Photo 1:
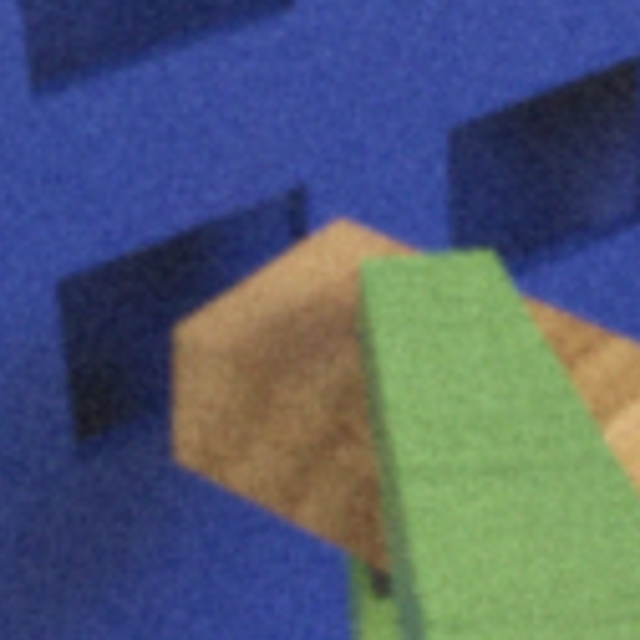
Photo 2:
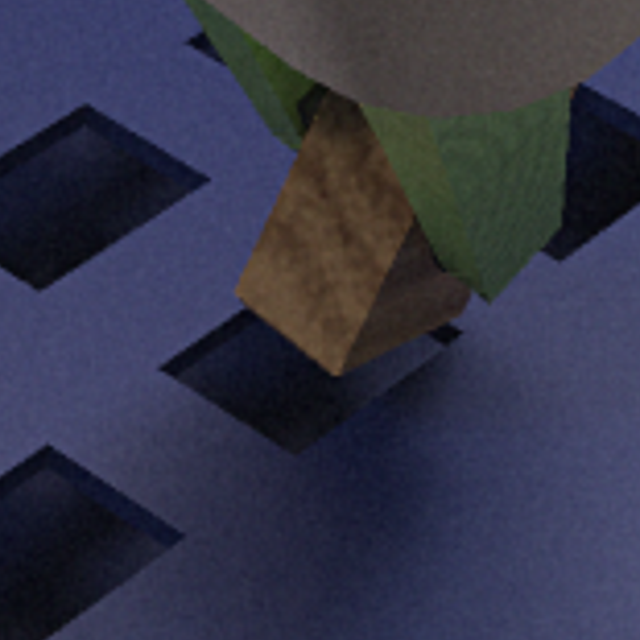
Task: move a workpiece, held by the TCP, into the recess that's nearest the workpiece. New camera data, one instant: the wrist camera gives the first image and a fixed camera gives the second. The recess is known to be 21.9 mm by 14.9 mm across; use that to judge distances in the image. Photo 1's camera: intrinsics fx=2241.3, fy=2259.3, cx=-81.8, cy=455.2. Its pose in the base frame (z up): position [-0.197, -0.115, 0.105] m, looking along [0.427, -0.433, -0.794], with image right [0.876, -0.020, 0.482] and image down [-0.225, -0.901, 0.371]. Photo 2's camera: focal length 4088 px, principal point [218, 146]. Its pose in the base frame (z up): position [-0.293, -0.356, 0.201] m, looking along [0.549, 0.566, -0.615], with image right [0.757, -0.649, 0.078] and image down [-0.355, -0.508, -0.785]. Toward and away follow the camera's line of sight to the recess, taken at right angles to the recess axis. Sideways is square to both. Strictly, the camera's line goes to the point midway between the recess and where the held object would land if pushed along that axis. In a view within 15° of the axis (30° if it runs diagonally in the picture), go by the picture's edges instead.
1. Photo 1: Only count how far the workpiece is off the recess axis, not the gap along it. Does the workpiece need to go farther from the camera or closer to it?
Closer to the camera, by 2.7 mm.

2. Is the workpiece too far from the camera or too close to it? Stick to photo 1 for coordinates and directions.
Too far from the camera, by 2.7 mm.

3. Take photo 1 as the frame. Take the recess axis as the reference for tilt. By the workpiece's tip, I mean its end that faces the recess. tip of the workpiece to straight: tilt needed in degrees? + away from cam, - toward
+17°

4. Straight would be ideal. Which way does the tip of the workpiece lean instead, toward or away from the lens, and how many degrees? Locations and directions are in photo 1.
Toward the lens, 17°

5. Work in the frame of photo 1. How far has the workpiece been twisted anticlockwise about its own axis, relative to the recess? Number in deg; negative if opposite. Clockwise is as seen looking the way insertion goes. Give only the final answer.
1

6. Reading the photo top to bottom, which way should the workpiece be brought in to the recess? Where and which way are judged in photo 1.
Toward the bottom

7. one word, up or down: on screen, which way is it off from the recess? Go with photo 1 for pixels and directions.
up

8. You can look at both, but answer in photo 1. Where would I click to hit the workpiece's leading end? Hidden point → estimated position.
[248, 334]

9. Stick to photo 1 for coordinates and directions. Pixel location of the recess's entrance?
[192, 323]

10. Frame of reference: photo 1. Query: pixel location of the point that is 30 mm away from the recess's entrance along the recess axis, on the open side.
[469, 480]

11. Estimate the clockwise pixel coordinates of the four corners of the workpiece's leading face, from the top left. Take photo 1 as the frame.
[174, 328], [322, 230], [316, 339], [173, 440]

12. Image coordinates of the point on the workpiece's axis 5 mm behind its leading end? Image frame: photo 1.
[303, 360]

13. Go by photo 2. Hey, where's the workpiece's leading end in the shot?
[345, 312]

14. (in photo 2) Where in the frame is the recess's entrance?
[312, 350]

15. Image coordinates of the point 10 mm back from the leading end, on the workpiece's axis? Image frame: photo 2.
[391, 217]

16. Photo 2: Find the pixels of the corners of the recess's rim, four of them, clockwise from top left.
[157, 368], [328, 250], [464, 332], [295, 456]

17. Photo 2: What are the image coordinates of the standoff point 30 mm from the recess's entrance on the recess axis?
[347, 60]

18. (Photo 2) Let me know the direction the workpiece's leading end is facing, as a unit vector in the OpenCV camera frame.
[-0.35, 0.79, 0.51]

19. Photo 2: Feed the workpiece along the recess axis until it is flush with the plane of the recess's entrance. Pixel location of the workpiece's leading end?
[342, 339]

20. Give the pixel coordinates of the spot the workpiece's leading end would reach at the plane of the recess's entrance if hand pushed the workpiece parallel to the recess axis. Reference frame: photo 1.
[224, 320]

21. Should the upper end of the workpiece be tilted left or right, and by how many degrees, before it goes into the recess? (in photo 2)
Left, 16 degrees

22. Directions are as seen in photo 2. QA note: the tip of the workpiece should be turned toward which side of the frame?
Right
